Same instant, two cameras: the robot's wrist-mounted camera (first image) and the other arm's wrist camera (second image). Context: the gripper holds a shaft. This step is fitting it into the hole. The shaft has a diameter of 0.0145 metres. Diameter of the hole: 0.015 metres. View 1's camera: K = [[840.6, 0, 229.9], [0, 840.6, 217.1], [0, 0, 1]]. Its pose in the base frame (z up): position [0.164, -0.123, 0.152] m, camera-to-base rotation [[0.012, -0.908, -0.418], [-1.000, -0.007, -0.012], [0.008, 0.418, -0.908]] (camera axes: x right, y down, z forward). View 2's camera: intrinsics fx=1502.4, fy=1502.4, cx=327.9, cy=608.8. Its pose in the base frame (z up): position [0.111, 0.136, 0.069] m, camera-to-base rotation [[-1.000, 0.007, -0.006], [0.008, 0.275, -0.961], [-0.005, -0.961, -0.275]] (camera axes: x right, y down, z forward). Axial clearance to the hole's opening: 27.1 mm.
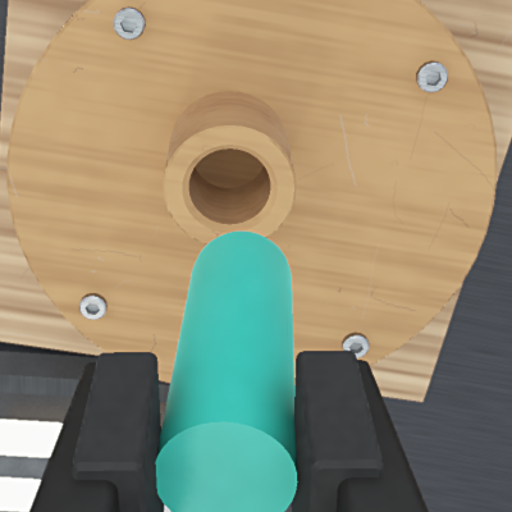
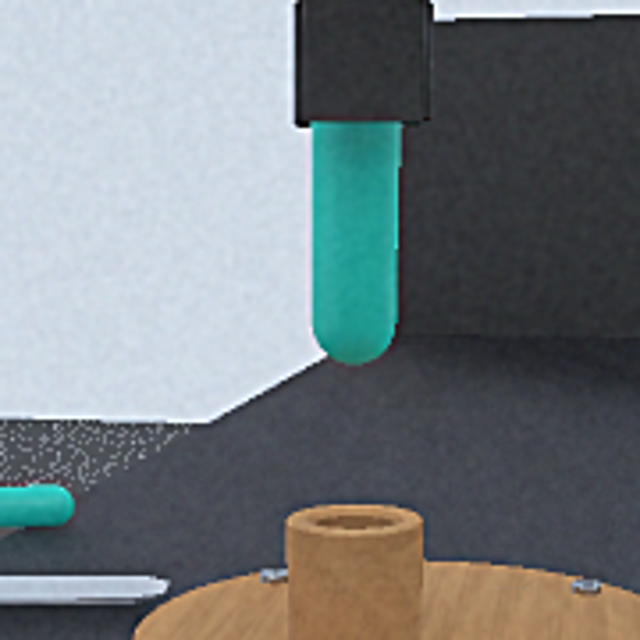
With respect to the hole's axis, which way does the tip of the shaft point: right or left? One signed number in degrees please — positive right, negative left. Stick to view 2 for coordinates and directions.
-1
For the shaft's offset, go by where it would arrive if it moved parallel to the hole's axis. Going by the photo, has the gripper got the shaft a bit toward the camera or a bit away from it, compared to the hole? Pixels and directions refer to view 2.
A bit away from the camera, 1.9 mm.
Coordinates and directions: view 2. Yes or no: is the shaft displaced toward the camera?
No
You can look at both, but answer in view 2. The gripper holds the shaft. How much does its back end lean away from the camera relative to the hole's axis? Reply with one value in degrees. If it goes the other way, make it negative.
-3
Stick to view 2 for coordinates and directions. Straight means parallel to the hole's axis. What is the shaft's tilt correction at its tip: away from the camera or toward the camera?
The tip needs 3° toward the camera.
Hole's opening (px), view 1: (229, 189)
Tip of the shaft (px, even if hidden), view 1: (243, 257)
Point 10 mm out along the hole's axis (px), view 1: (230, 212)
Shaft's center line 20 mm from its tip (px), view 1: (237, 329)
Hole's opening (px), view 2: (354, 518)
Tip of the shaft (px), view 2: (353, 363)
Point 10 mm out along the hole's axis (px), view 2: (354, 462)
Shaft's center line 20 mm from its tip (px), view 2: (354, 245)
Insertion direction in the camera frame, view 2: [0.01, 0.96, 0.28]
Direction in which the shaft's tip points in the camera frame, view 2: [-0.01, 0.94, 0.33]
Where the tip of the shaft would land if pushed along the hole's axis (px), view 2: (353, 516)
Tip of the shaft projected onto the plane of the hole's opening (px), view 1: (240, 188)
